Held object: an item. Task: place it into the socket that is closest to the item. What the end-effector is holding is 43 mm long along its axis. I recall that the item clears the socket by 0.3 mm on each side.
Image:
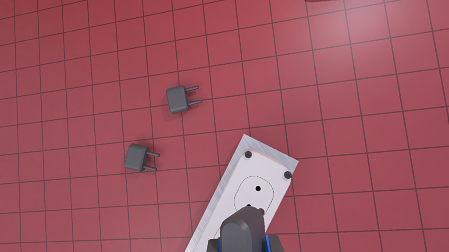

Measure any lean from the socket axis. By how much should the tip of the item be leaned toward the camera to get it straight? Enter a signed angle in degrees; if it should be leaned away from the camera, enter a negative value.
4.2°
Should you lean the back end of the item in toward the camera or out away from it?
away
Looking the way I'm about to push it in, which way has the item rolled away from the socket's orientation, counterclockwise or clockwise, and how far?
Counterclockwise, 30.3°.
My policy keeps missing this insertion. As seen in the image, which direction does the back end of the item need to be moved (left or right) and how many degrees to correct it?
Right, 17.4 degrees
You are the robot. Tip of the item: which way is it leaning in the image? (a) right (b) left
a
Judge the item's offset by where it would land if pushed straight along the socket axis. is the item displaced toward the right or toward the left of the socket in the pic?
toward the right
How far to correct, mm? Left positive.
5.7 mm
